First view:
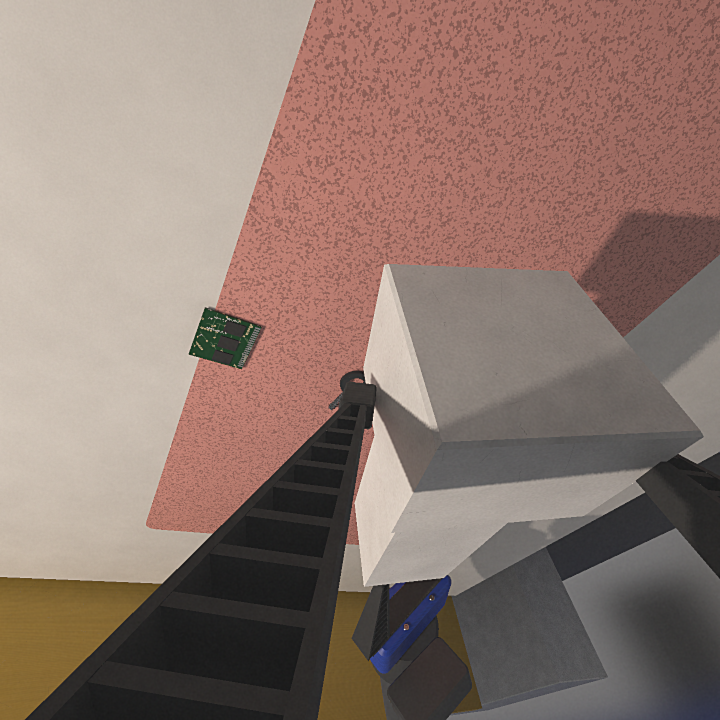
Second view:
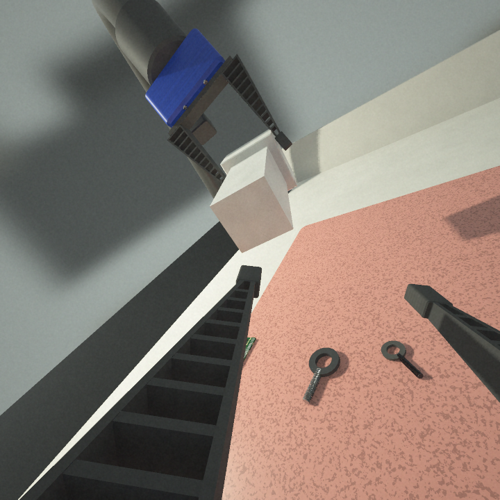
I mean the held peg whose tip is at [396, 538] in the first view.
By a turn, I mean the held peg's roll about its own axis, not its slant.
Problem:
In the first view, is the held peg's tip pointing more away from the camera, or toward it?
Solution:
away
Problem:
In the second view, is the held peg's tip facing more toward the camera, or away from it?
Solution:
toward
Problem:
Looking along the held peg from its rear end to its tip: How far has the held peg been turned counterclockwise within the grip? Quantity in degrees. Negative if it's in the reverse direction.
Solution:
14
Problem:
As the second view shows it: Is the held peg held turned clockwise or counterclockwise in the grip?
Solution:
clockwise
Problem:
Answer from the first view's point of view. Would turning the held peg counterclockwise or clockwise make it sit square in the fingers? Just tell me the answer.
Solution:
clockwise
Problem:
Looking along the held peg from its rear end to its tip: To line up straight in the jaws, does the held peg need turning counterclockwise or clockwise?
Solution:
clockwise
